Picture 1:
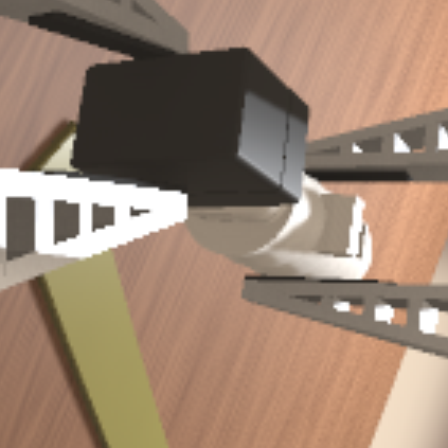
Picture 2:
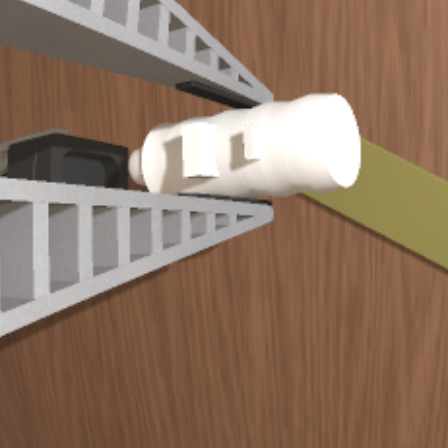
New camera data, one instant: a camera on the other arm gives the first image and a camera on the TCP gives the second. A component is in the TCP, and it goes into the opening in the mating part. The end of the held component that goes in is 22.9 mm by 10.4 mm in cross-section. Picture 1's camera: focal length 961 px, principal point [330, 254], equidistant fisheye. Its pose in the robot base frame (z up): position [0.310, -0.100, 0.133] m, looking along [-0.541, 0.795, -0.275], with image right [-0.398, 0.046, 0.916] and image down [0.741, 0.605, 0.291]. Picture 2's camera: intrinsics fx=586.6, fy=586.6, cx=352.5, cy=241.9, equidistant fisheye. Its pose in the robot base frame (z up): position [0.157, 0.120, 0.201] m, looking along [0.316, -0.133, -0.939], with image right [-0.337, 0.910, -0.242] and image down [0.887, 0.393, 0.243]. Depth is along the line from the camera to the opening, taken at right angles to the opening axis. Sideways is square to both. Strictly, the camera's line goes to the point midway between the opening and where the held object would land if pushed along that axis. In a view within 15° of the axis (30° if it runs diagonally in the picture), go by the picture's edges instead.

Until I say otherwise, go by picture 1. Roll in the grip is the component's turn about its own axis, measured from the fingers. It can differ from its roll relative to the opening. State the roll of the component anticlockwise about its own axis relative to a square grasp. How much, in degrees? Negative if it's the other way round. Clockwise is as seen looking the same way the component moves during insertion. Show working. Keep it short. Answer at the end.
Across its tip, its midline runs from [218, 212] to [226, 163]
Square in the fingers, that would run from [219, 212] to [225, 163]
So it's rolled about 2° anticlockwise
Answer: 2
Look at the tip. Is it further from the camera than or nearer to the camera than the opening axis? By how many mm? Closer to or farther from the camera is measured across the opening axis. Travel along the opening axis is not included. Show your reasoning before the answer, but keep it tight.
Picture 1: tip at [222, 188], opening at [225, 157]
Picture 2: tip at [154, 168], opening at [91, 170]
Let g be the gap along the axis, d the offset away from picture 1's camera, and s the offset downward in picture 1
s ≈ 5.0 mm
In picture 1 it looks 3.0 mm out along the axis: 0.56 g - 0.83 d + 0.02 s = 3.0
In picture 2 it looks 18.3 mm out along the axis: 0.66 g + 0.71 d + 0.24 s = 18.3
Solving: g = 17.2 mm, d = 8.1 mm
Answer: Further, 8.1 mm
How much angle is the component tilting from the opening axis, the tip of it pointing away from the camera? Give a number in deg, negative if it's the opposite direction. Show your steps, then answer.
Tip at [222, 188]
50 mm back along its center line: [314, 243]
If it were straight, that would be at [318, 250]
The difference has a component of 6.5 px further from the camera
At about 3.71 px/mm, that's 6.5 / 3.71 = 1.8 mm
Its back end leans asin(1.8 / 50) = 2° that way, so its tip points nearer to the camera
Answer: -2
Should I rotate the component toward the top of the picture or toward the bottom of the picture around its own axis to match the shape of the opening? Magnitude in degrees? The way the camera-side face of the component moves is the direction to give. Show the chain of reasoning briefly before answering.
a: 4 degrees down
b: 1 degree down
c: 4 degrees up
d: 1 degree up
Across its tip, its midline runs from [218, 212] to [226, 163]
Matched to the opening, that would run from [220, 212] to [225, 163]
So it's rolled about 4° toward the bottom of the picture
Answer: c
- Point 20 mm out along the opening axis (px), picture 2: [138, 163]
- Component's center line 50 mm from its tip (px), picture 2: [309, 144]
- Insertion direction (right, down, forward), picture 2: [-0.91, 0.02, 0.41]
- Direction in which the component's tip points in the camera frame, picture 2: [-0.92, 0.05, 0.39]
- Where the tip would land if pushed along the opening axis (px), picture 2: [114, 173]
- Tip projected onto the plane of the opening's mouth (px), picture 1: [178, 159]
